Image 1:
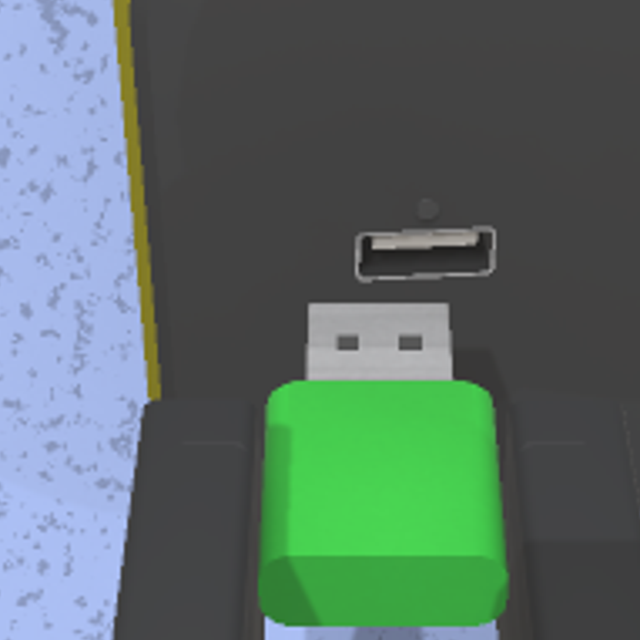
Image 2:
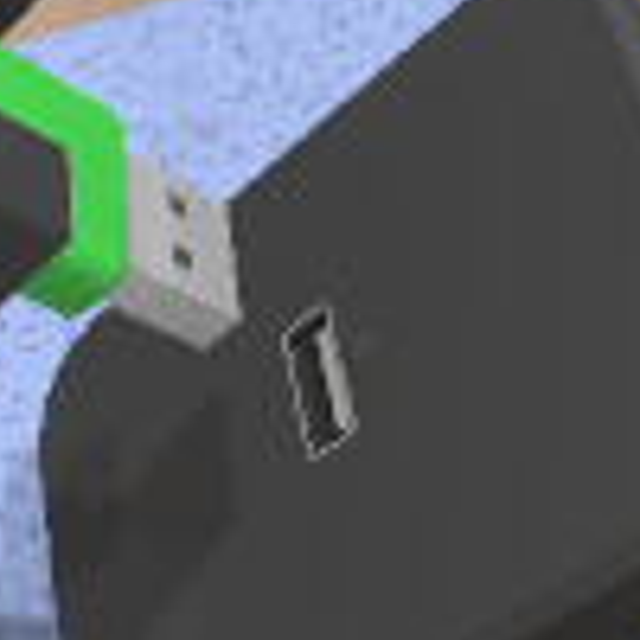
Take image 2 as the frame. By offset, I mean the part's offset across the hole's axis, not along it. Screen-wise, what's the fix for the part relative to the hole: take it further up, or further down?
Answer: Take it further down on the screen.
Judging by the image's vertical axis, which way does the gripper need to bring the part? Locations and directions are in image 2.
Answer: Down
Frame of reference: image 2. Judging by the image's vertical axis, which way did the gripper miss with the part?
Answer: Up
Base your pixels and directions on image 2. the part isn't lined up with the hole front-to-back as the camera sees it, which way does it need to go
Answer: forward, toward the camera
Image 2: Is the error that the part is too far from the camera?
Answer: Yes
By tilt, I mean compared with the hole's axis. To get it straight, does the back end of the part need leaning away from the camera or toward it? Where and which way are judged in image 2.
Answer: Toward the camera
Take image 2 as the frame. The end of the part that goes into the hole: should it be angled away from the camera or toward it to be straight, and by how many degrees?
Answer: Away from the camera, 3.2°
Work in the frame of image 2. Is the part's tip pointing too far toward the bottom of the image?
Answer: Yes
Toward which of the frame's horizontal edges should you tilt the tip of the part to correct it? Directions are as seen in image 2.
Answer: Toward the top edge
